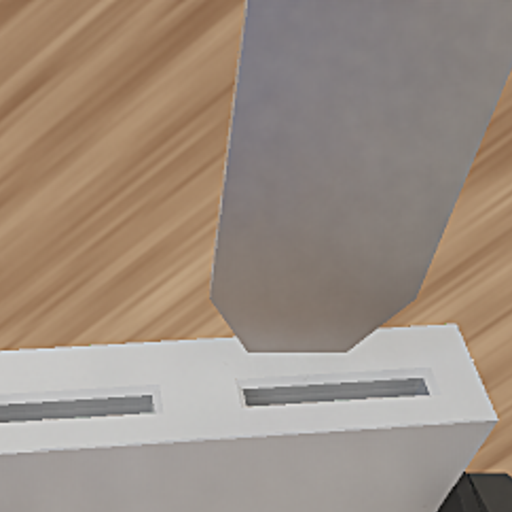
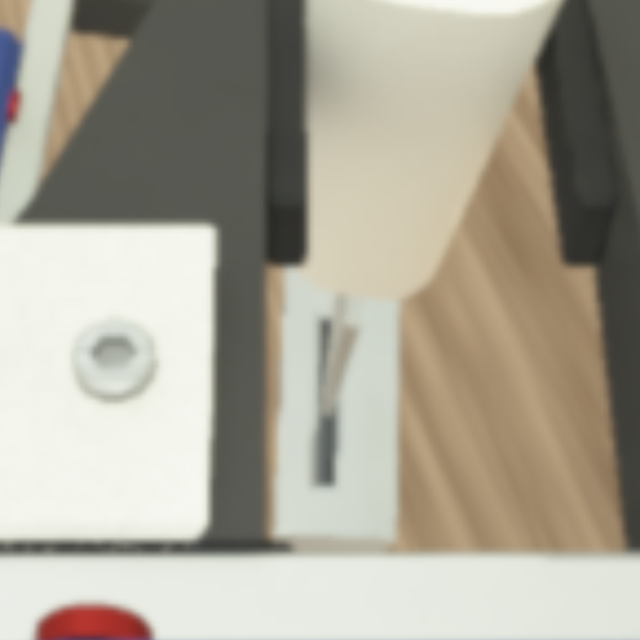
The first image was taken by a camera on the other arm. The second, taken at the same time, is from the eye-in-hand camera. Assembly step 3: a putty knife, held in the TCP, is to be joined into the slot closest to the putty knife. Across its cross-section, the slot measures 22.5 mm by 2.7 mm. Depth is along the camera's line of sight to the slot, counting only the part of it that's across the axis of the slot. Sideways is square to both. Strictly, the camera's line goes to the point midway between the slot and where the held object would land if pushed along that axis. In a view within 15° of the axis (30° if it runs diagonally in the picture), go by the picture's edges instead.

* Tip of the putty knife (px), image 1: (297, 349)
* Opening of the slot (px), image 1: (338, 387)
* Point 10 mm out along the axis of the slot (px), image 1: (361, 325)
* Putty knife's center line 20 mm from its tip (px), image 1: (339, 190)
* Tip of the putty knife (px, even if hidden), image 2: (333, 343)
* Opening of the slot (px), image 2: (328, 399)
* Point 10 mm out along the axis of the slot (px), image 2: (330, 388)
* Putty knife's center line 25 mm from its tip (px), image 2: (343, 302)
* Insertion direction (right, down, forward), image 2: [0.01, 0.32, 0.95]
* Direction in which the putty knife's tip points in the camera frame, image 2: [0.00, 0.34, 0.94]
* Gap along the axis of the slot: 7 mm
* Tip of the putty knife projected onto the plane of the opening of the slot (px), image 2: (331, 351)
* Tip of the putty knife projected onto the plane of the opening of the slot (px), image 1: (285, 389)

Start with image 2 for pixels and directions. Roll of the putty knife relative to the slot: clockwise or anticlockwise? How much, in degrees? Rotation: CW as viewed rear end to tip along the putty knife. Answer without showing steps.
5 deg clockwise

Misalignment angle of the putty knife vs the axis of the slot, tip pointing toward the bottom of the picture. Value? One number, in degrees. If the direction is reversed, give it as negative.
1

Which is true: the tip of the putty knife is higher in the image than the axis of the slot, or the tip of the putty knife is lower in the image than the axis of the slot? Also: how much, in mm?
6 mm higher

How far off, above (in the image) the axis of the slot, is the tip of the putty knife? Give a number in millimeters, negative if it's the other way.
6
